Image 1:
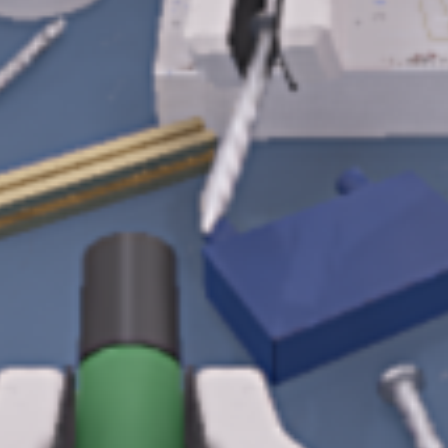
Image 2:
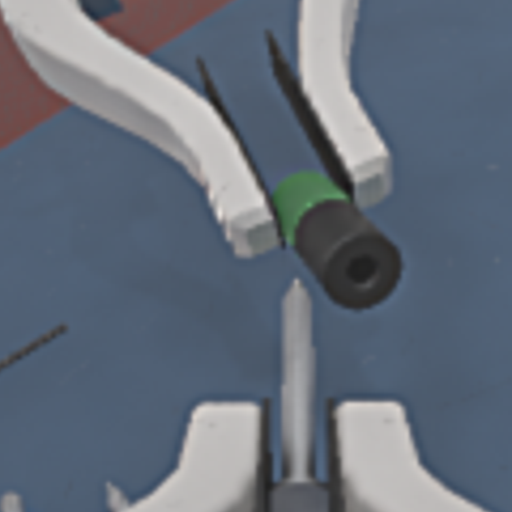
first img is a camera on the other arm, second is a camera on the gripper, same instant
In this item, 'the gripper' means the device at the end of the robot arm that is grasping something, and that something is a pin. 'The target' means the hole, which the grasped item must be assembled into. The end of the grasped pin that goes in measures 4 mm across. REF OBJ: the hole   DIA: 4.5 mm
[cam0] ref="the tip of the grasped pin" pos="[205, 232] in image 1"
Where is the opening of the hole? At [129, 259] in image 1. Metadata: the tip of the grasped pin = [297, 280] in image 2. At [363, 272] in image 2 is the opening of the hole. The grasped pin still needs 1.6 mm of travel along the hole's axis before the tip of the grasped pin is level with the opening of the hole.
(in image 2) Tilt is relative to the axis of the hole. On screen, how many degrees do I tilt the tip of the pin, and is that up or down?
9.2°, down
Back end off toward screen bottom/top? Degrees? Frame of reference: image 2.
Toward screen bottom, 9.2°
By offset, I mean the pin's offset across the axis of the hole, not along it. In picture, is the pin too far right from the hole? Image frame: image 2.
No
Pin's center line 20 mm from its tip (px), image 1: [236, 139]
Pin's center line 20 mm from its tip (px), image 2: [297, 359]
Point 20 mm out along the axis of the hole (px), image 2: [408, 324]
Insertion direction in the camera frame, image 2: [-0.28, -0.29, 0.91]
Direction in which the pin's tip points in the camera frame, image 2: [-0.04, -0.45, 0.89]
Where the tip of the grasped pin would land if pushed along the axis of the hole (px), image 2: [294, 276]
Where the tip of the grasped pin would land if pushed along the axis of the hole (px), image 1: [205, 241]
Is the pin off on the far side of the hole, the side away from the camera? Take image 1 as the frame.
No
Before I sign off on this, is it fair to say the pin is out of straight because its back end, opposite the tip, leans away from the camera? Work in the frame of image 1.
Yes
